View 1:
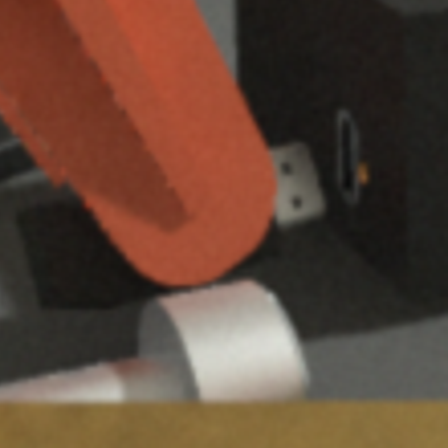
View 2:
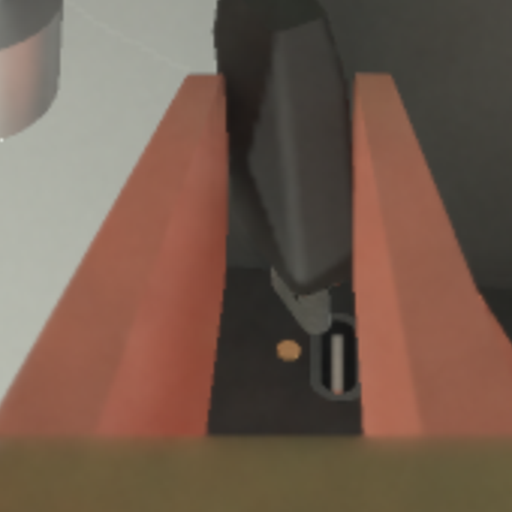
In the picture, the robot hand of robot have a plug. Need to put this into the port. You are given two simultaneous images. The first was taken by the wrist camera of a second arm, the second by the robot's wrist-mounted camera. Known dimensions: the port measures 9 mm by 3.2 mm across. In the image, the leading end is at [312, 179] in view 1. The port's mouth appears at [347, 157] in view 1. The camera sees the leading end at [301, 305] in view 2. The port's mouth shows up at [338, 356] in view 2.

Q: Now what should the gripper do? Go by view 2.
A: Swing the plug's tail end 10 degrees to the right, pivoting on its leading end. Roll it 26 degrees clockwise, as seen from its tail end. Move the plug 3.8 mm to the right and 0.5 mm further from the camera. Then guide it straight in.
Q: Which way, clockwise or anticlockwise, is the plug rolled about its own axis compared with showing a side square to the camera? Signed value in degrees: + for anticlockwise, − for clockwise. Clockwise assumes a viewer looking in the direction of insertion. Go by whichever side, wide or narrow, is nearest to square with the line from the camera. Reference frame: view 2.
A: 22
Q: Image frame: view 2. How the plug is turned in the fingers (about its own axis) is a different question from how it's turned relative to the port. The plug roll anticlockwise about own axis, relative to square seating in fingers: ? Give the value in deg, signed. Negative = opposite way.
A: 26
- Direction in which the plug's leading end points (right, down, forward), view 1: [0.88, -0.21, 0.43]
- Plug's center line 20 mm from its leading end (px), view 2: [284, 121]
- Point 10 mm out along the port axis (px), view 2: [351, 272]
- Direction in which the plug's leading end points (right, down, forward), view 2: [0.07, 0.81, 0.59]
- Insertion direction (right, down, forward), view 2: [-0.11, 0.80, 0.59]
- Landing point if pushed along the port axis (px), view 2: [294, 353]
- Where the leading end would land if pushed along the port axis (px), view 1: [362, 169]
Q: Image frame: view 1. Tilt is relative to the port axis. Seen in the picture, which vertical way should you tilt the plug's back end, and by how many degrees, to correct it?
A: Up, 5°
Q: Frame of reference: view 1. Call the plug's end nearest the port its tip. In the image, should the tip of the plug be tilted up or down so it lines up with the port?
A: down
